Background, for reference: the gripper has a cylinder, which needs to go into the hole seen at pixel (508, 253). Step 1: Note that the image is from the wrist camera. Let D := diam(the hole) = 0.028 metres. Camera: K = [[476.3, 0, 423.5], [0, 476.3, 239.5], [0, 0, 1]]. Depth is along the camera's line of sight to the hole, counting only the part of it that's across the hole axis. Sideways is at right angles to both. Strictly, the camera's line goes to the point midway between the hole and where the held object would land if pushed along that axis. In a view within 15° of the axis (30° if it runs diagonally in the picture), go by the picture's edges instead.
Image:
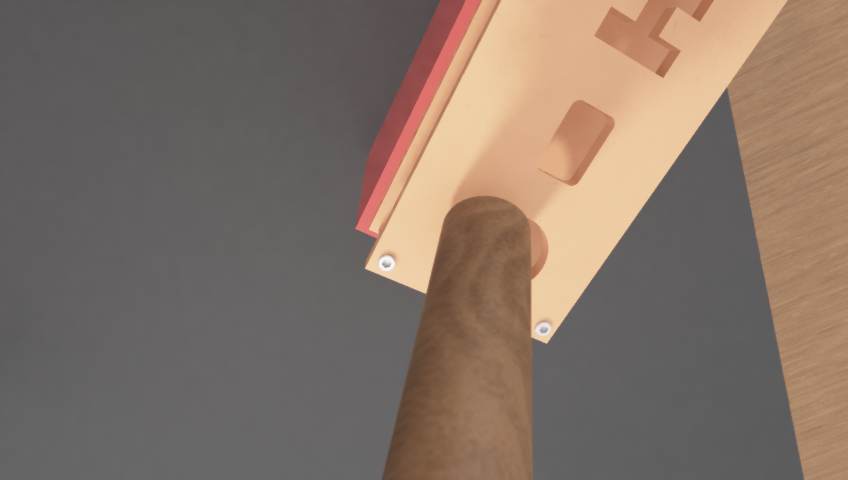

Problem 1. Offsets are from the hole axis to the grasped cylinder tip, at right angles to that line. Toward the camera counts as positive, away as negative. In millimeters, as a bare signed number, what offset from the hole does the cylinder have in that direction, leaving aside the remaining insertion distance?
15
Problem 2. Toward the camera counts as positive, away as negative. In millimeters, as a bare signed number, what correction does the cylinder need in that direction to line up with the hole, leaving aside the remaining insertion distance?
-15
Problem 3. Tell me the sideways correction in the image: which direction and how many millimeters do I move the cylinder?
Right, 3 mm
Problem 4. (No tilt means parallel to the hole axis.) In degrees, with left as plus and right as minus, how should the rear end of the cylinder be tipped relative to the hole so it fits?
-19°
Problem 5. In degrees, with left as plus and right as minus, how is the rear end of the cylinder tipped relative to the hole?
+19°
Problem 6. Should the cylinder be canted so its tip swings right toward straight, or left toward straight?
Left
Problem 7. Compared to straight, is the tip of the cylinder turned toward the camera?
Yes
